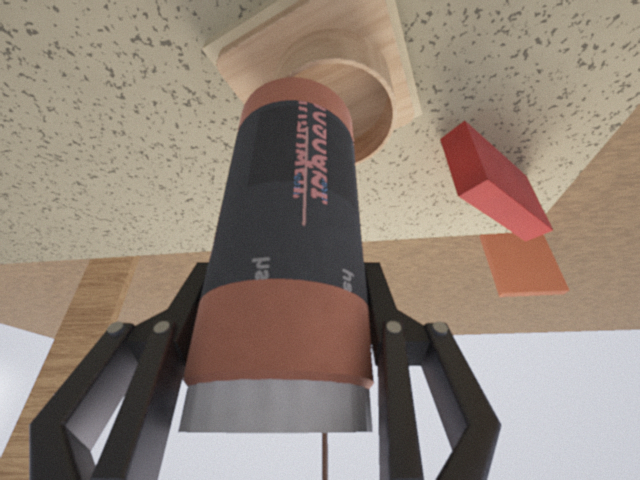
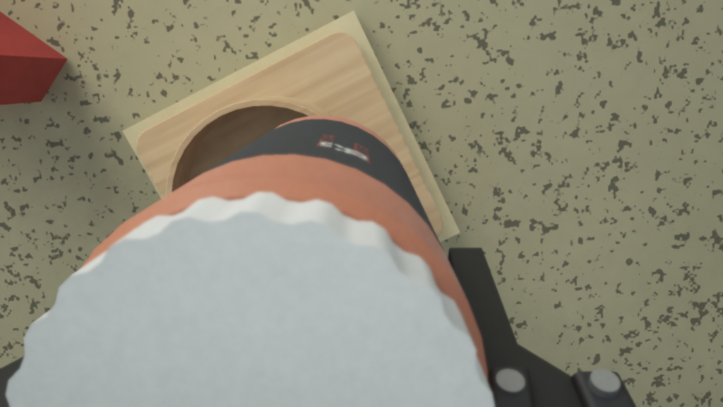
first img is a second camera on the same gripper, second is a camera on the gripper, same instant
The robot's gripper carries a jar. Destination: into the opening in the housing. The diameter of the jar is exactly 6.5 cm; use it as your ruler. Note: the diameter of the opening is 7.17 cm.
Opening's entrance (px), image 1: (332, 124)
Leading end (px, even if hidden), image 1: (297, 129)
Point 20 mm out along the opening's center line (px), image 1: (333, 147)
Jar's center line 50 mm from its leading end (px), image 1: (293, 193)
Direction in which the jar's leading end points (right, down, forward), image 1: [0.00, -0.85, 0.53]
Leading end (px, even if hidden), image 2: (322, 204)
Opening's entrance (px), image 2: (267, 202)
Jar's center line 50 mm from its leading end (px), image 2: (312, 239)
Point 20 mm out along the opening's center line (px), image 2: (258, 214)
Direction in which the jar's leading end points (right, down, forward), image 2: [0.00, -0.20, 0.98]
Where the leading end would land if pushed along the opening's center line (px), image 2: (323, 201)
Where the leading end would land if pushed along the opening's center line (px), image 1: (297, 124)
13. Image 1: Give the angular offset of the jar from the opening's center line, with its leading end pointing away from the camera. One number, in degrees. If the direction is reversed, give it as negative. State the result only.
0
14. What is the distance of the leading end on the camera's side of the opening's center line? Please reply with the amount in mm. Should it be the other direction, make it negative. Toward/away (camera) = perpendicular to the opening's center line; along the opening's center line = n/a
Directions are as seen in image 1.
-1
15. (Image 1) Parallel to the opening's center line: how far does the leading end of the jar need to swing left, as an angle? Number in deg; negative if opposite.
0
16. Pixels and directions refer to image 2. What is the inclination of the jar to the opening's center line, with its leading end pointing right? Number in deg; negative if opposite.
0
